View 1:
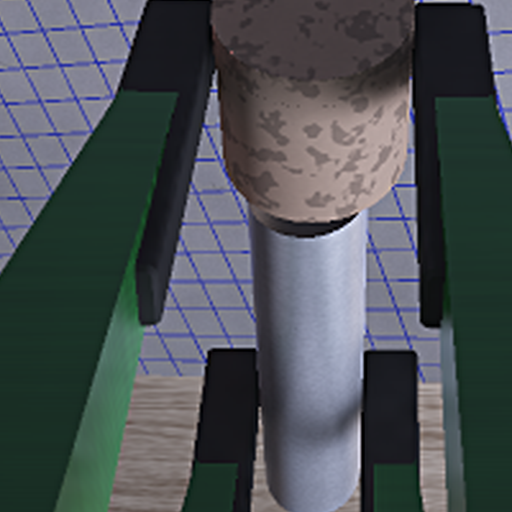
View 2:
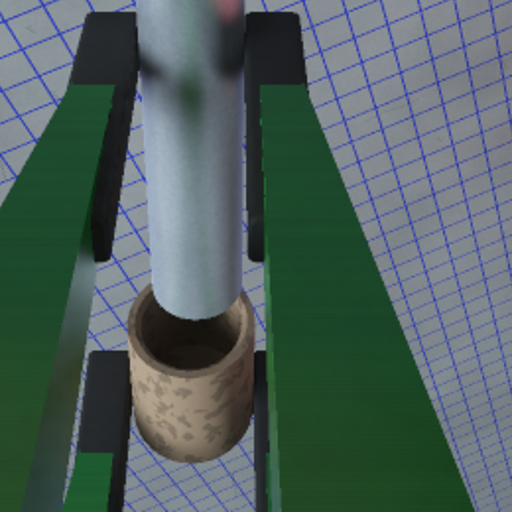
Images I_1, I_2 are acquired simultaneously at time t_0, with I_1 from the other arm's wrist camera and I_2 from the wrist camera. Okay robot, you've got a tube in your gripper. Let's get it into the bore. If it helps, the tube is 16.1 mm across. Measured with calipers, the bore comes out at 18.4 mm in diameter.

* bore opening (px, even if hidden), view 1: x=315, y=145
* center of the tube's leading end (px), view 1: x=307, y=186
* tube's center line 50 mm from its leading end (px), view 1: x=311, y=391
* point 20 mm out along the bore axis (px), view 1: x=316, y=243
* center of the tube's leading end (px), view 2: x=197, y=281
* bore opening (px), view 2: x=191, y=320
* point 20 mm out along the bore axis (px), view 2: x=188, y=240
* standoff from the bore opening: 9 mm
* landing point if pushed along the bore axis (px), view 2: x=198, y=316
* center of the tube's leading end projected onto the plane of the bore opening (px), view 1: x=306, y=140

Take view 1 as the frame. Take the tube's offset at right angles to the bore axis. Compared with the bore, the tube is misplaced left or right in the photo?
Left

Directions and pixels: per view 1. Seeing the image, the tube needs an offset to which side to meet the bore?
The right

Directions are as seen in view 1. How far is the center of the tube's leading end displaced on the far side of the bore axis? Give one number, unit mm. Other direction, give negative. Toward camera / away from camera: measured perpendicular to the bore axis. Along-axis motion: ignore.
1

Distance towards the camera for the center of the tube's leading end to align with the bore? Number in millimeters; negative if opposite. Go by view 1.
1

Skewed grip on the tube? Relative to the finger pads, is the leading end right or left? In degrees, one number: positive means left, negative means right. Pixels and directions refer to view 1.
0
